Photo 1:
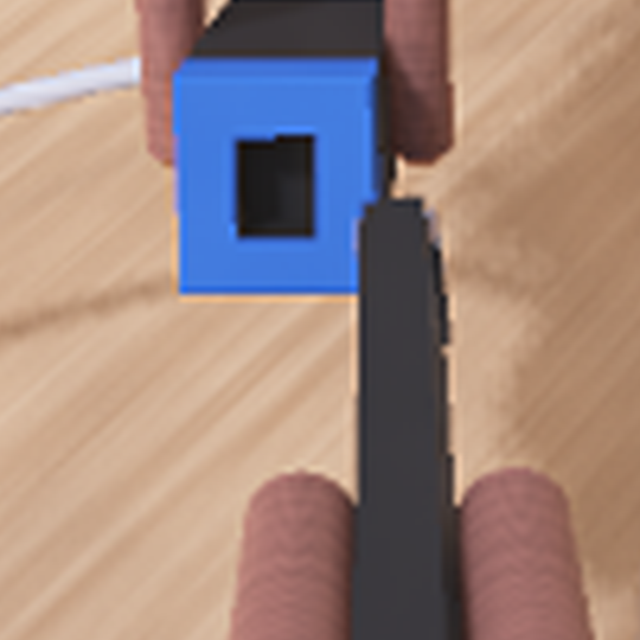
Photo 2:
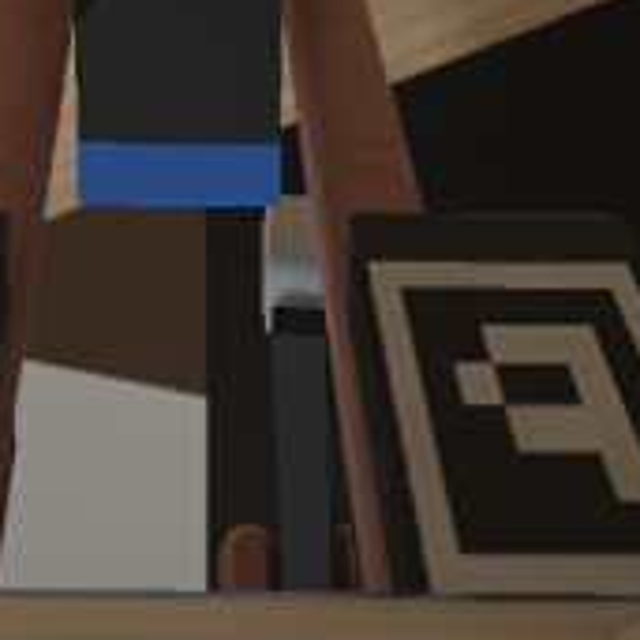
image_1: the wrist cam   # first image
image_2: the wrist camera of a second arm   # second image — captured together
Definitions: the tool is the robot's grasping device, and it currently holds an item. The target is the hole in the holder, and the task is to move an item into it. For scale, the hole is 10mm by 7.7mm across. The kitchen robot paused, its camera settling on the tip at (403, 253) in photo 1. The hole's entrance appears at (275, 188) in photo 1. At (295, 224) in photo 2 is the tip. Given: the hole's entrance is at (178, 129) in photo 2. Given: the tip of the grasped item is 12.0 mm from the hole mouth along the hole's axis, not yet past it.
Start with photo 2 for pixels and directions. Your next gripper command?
Swing the item's tail end 3° left and 5° to the near side, pivoting on its tip. Turn it 6° clockwise, as seen from its tail end. Shift the item 13 mm left and 3 mm to the near side. Then slide it straight in.

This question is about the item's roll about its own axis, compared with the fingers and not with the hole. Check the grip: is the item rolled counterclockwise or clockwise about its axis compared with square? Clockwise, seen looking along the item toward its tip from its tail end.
counterclockwise
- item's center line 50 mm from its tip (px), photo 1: (412, 631)
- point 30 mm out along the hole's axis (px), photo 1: (228, 315)
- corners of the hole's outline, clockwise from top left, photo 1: (233, 137), (314, 137), (316, 239), (237, 239)
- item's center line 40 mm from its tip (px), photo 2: (306, 530)
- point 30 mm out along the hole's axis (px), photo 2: (177, 394)
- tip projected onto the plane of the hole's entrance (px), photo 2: (297, 118)
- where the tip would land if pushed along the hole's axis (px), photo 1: (408, 206)
